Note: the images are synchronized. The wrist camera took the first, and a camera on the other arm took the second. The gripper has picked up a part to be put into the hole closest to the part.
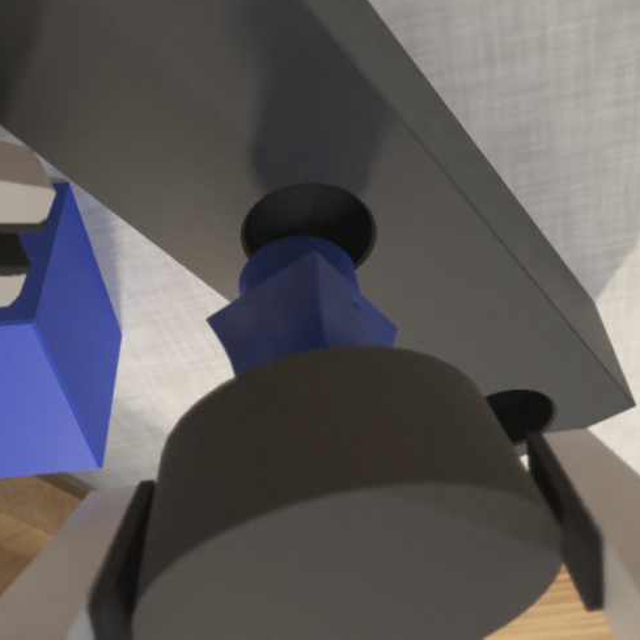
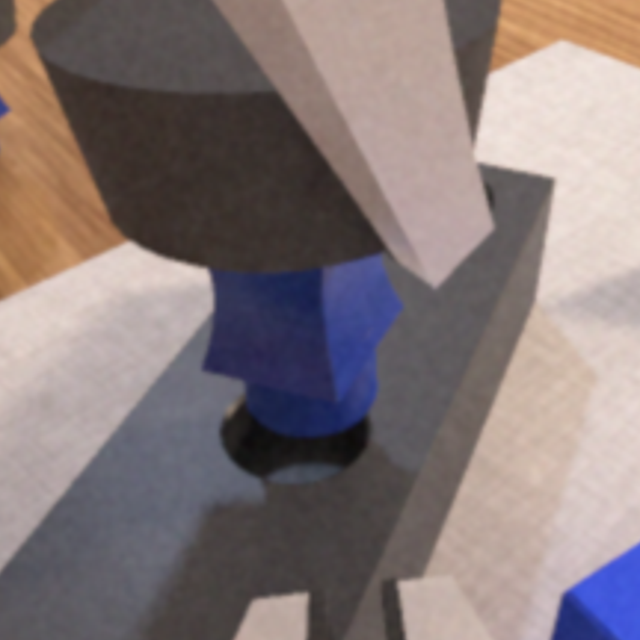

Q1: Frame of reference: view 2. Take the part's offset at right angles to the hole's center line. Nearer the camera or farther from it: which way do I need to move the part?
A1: Farther from it.
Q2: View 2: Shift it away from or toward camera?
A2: Away
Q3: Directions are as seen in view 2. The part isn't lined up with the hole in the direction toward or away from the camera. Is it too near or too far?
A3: Too near
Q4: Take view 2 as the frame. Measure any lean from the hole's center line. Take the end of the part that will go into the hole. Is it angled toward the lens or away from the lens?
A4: Toward the lens
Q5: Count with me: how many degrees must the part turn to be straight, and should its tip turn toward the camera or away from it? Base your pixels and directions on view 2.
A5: 4 degrees, away from the camera.
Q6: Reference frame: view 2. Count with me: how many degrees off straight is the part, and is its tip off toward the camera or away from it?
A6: 4 degrees, toward the camera.
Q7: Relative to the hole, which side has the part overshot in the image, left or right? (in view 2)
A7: Right
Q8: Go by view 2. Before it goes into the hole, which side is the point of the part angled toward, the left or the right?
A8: It's angled toward the right.
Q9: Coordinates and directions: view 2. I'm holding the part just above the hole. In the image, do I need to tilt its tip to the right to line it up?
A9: No
